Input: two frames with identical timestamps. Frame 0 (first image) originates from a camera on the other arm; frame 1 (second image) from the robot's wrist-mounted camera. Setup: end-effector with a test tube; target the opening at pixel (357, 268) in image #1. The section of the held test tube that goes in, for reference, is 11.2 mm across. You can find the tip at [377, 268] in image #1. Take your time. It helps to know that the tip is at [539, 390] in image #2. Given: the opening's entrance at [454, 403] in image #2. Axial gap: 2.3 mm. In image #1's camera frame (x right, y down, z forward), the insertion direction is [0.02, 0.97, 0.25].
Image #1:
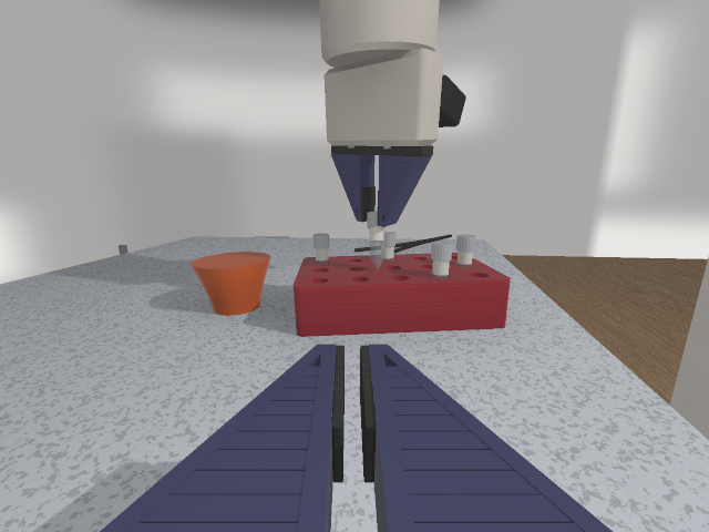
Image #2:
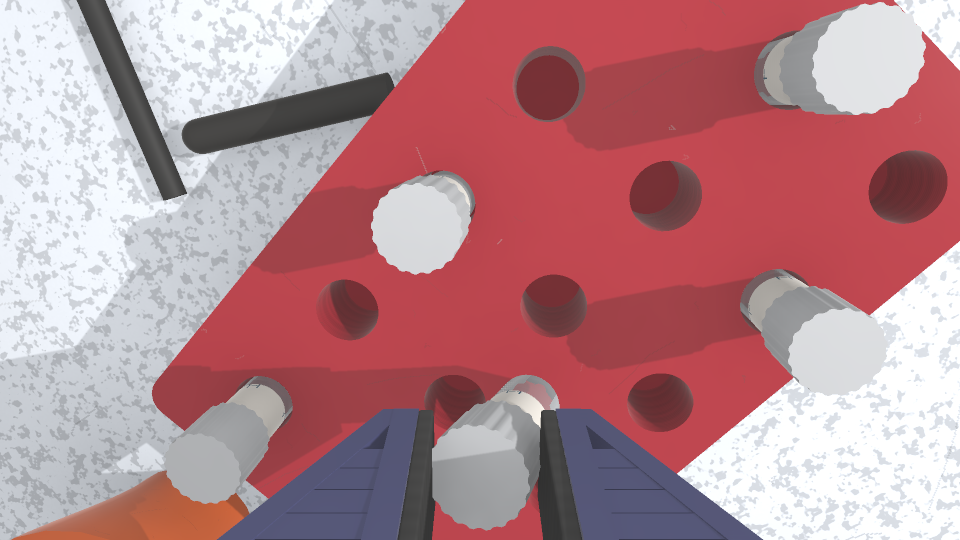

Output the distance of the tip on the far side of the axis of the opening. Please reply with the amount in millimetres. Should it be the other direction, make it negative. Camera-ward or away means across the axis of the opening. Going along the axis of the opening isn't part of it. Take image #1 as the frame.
-8

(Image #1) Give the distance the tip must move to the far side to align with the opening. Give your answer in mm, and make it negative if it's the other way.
8

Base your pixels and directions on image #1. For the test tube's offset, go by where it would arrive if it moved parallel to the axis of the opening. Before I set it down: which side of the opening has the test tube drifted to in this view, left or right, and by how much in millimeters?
Right, 16 millimeters

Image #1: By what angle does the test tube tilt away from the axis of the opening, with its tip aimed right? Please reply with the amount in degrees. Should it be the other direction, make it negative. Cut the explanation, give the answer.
1

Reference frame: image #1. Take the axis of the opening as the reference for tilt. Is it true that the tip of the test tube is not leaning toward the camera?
No
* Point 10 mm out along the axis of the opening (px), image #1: [357, 256]
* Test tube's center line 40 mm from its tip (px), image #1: [376, 217]
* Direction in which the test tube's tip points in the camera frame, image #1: [0.03, 1.00, -0.01]
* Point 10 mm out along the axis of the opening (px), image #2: [447, 428]
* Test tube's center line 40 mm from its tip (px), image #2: [484, 467]
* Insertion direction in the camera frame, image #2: [0.09, -0.26, 0.96]
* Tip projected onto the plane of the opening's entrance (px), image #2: [539, 385]
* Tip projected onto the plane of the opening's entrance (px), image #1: [377, 271]

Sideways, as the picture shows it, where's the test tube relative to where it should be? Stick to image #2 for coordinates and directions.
Too far right

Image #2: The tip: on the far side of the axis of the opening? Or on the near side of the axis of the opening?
Near side

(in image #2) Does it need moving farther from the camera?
Yes.
